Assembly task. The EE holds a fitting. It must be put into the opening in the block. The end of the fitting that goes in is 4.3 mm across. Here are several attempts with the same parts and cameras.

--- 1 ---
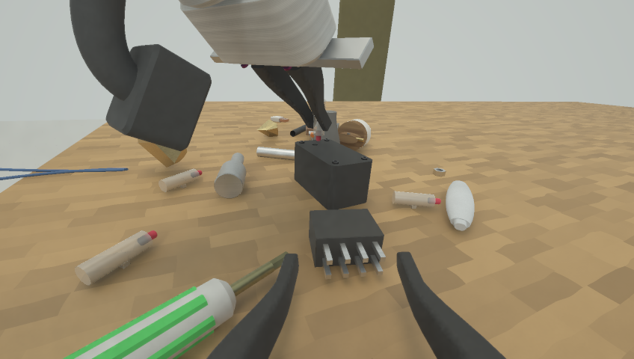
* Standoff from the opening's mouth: 0.003 m

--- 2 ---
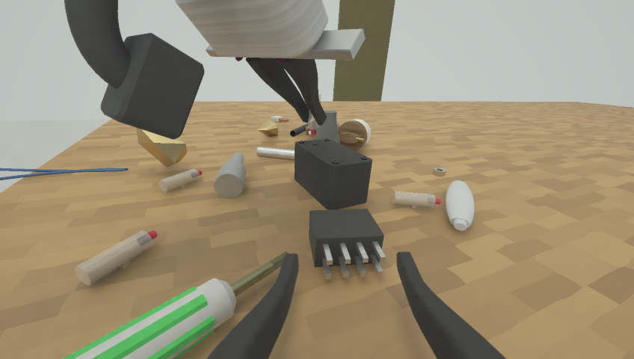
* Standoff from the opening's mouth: 0.006 m

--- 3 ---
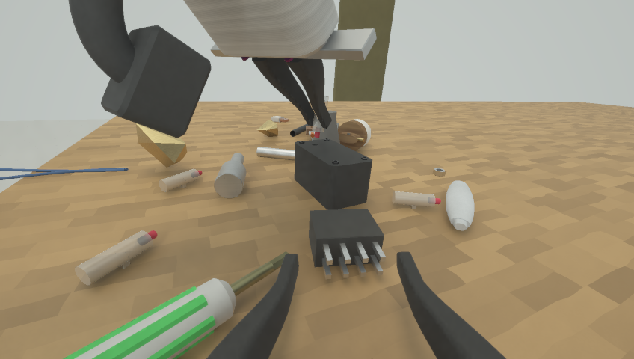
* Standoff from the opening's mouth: 0.006 m

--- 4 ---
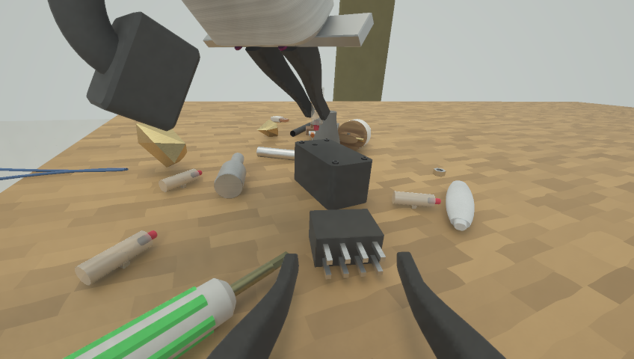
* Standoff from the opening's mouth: 0.012 m

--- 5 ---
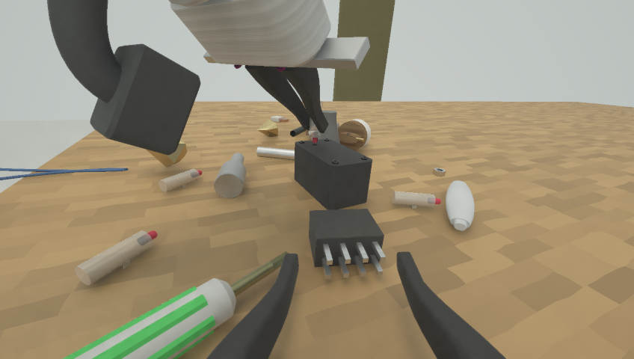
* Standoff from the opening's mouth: 0.002 m

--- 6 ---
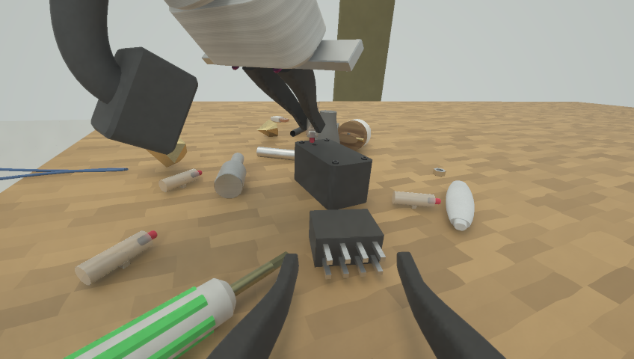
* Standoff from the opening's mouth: 0.001 m

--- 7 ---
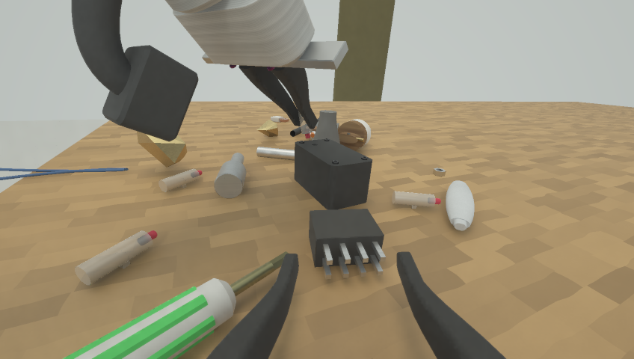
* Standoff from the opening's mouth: 0.001 m

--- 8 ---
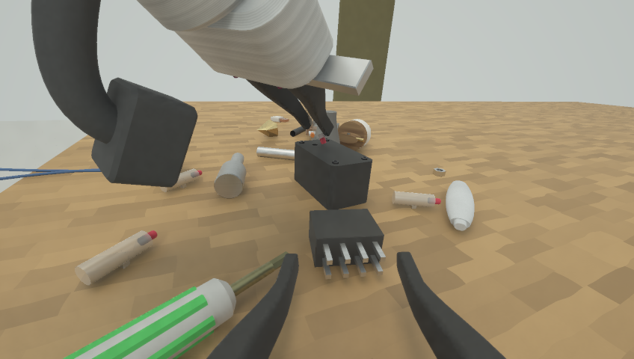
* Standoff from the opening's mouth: 0.003 m
